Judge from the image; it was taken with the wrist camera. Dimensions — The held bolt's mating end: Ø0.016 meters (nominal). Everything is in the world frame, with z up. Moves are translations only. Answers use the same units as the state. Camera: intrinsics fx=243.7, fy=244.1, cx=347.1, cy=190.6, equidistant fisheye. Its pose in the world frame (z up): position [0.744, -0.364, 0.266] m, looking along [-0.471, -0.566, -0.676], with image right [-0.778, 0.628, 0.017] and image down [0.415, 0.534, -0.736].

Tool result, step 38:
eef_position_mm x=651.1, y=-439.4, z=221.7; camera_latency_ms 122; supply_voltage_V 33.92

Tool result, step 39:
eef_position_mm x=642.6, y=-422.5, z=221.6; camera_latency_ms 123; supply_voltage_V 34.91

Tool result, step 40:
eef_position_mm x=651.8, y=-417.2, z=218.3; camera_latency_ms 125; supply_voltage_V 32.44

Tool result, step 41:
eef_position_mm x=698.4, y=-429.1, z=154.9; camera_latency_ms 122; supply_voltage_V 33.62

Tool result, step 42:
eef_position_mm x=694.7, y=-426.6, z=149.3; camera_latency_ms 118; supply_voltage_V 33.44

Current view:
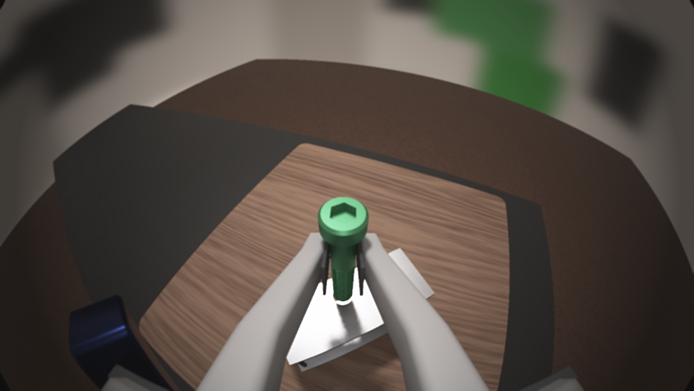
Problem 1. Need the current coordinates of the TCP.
x=694.7, y=-426.6, z=149.3
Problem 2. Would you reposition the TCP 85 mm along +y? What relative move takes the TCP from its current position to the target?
x=0.0, y=85.0, z=0.0
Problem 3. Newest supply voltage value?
33.44 V
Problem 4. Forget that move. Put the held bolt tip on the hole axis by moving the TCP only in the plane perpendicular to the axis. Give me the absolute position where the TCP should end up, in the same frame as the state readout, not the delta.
x=693.1, y=-429.1, z=149.3
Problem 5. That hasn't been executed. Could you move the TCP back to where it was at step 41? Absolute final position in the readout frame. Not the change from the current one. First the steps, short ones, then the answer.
Now at x=694.7, y=-426.6, z=149.3
Move by x=3.7, y=-2.5, z=5.6
x: 694.7 + 3.7 = 698.4
y: -426.6 - 2.5 = -429.1
z: 149.3 + 5.6 = 154.9
Final answer: x=698.4, y=-429.1, z=154.9
